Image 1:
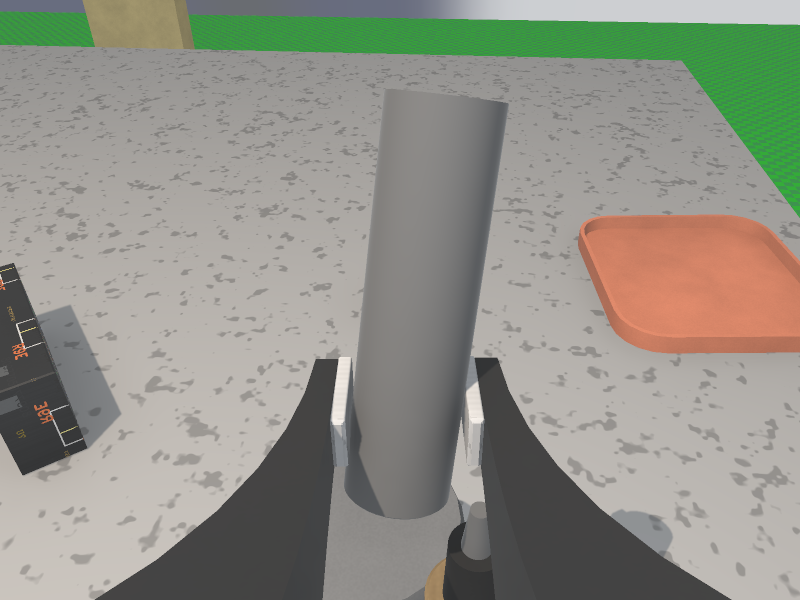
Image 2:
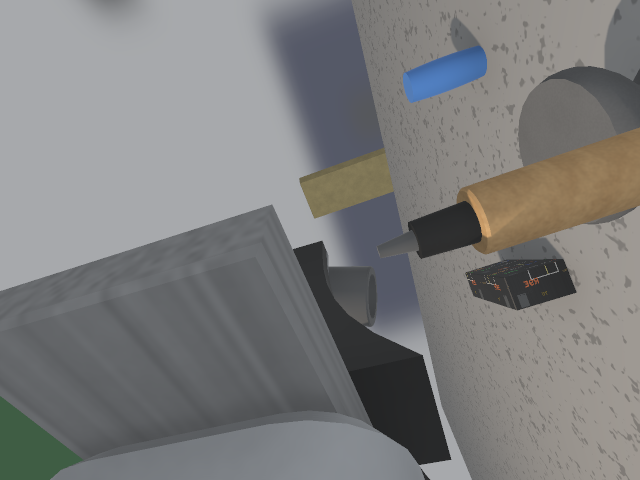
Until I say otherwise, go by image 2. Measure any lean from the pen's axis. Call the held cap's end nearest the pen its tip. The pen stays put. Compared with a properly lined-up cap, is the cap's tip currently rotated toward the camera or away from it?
The tip is rotated 11° toward the camera.
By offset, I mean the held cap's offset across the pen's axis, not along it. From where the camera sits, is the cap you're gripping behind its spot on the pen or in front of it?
Behind
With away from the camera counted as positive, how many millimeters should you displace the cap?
-8 mm
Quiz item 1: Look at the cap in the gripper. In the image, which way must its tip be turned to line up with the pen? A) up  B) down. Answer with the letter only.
A
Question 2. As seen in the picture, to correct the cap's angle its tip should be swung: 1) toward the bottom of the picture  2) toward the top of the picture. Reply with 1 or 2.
2
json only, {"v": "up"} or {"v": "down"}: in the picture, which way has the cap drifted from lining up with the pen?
{"v": "down"}
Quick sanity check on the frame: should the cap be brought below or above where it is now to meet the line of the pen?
Above
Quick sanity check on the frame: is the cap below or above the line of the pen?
Below
